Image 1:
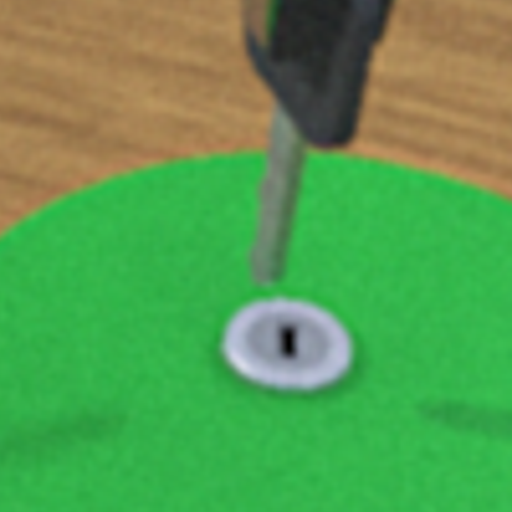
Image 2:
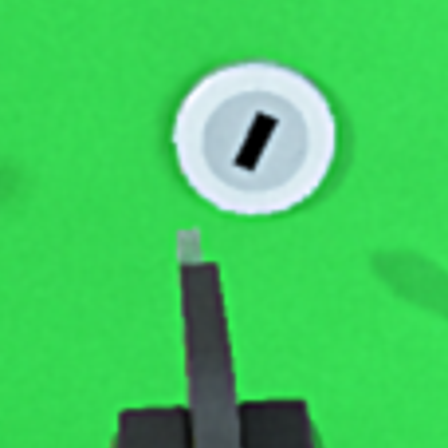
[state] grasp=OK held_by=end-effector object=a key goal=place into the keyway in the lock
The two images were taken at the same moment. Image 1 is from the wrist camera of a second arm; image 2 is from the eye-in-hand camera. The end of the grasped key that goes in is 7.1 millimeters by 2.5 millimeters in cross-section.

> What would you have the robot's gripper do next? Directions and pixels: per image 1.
Tilt the key's back end 2 degrees left, pivoting on its tip. Roll it 27 degrees clockwise, as seen from its back end. Move the key 5.2 mm right and 8.3 mm to the far side. Then slide it straight in.
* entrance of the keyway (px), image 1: (288, 341)
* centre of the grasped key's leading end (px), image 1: (261, 280)
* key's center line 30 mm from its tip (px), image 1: (292, 110)
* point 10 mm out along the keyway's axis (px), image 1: (296, 291)
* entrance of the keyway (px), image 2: (255, 141)
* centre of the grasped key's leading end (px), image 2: (187, 241)
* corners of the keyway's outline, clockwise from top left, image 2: (257, 110), (279, 119), (253, 172), (231, 163)
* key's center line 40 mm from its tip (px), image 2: (210, 422)
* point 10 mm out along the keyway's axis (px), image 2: (260, 171)
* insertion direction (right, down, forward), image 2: [-0.04, -0.36, 0.93]
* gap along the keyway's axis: 18.4 mm
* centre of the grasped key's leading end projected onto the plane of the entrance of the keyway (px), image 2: (185, 180)
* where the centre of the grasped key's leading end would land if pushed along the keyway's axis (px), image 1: (248, 373)
